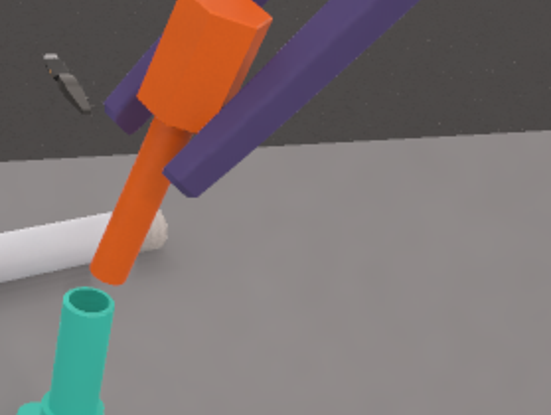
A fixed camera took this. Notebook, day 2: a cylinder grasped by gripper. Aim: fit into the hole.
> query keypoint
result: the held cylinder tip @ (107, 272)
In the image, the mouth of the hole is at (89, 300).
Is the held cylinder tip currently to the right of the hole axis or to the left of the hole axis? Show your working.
Tip at (107, 272), hole at (89, 300)
Gap along the axis ≈ 9.8 mm
Pushed straight in, it lands at (102, 302)
Its miss has a component of 13.9 px to the right
Scale that way ≈ 3.68 px/mm
Offset = 13.9 / 3.68 = 3.8 mm
=> right

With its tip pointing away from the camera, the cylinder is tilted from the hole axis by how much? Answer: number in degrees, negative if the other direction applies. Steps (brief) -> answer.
If it were straight, the cylinder would be seen about 58° from end-on
It's seen about 58° from end-on
Its tail end leans 58 - 58 = 0°
=> 0

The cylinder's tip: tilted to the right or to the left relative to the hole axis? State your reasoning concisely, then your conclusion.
Tip at (107, 272)
50 mm back along its center line: (178, 114)
If it were straight, that would be at (135, 102)
The difference has a component of 44.2 px to the right
At about 4.07 px/mm, that's 44.2 / 4.07 = 10.9 mm
Its tail end leans asin(10.9 / 50) = 13° that way, so its tip points to the left
=> left
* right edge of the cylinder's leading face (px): (126, 279)
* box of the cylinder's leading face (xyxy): [89, 260, 126, 285]
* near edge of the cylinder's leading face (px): (106, 283)
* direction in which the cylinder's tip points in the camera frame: [-0.36, 0.78, 0.51]
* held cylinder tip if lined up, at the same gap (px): (93, 270)
